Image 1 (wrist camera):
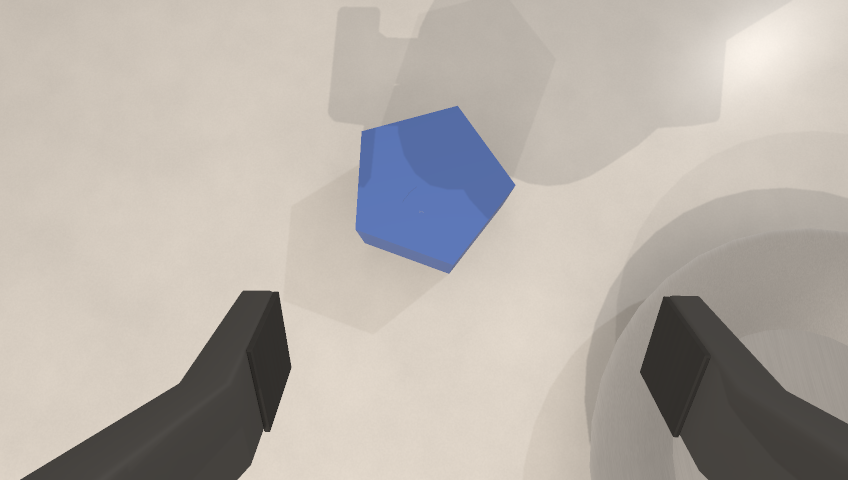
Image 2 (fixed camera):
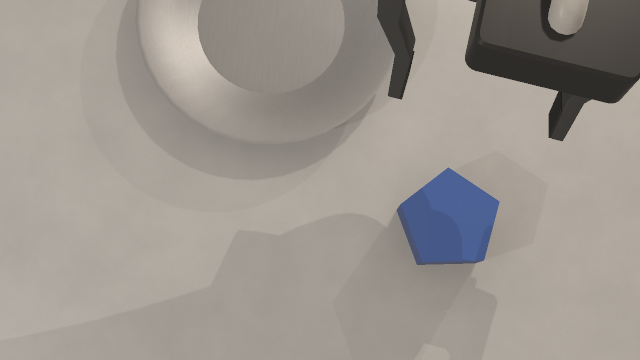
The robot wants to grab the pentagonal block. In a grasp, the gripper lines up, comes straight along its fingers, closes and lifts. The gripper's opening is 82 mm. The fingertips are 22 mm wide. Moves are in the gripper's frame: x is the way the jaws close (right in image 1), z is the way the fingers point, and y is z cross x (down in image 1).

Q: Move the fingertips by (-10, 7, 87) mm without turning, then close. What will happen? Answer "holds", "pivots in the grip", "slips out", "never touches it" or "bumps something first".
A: holds

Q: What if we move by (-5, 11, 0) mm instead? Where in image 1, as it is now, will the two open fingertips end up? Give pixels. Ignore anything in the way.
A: (271, 365) and (619, 369)

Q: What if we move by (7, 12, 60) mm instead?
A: (356, 242) and (595, 245)
